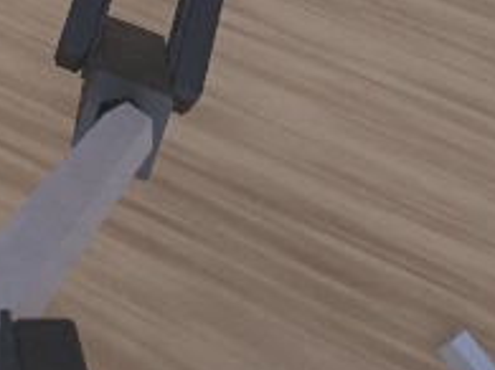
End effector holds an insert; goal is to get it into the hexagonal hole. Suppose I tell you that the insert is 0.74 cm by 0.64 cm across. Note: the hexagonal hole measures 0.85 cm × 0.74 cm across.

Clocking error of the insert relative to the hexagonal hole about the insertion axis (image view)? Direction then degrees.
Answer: CCW 20 deg

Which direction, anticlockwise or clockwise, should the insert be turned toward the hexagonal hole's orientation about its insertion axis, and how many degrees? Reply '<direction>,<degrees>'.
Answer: clockwise,20

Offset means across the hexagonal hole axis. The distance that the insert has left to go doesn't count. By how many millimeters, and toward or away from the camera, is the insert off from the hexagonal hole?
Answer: 1 mm toward the camera.

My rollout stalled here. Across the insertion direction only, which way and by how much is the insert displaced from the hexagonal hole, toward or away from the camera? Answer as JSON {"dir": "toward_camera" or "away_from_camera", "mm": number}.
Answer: {"dir": "toward_camera", "mm": 1}

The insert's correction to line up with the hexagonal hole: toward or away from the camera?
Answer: Away

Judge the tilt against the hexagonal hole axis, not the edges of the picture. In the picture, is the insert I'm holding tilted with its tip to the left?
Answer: No

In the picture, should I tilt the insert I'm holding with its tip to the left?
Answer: Yes

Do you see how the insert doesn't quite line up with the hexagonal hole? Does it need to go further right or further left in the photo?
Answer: It needs to go further left.
